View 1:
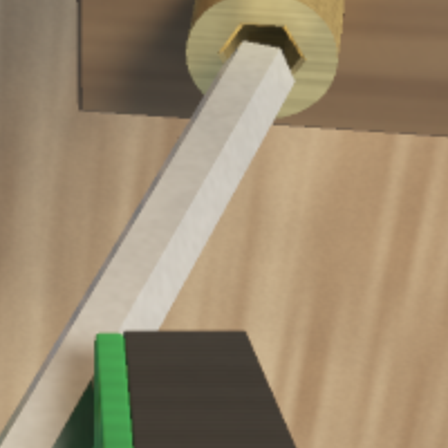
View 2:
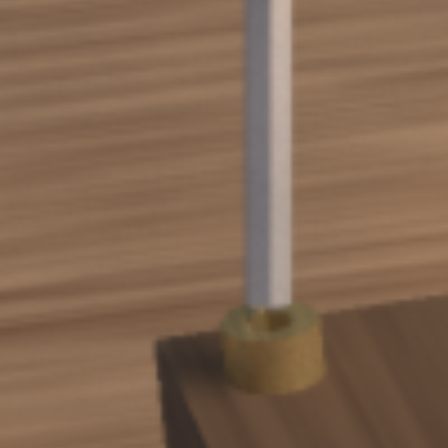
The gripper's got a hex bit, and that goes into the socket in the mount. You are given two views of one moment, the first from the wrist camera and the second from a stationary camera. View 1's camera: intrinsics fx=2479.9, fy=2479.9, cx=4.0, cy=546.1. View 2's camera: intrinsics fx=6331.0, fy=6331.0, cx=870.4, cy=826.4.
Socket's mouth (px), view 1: (261, 56)
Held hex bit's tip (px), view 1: (259, 72)
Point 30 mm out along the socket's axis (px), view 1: (219, 336)
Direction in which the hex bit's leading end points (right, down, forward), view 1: [0.34, -0.60, 0.73]
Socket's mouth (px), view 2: (269, 320)
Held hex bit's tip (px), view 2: (267, 305)
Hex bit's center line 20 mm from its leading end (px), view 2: (267, 122)
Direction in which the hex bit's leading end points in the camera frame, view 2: [-0.03, 0.96, 0.29]
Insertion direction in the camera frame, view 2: [0.04, 0.87, 0.49]
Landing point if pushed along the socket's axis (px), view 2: (269, 320)
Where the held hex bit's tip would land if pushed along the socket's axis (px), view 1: (261, 57)
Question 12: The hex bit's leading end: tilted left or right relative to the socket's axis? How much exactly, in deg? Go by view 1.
11 deg right
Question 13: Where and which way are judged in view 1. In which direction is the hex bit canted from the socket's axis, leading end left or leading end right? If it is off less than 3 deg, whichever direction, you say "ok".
Right
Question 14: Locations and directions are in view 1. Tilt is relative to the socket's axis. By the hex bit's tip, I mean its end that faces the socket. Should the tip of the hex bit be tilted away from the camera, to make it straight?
No
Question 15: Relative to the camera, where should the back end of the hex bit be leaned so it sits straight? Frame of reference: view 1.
Away from the camera
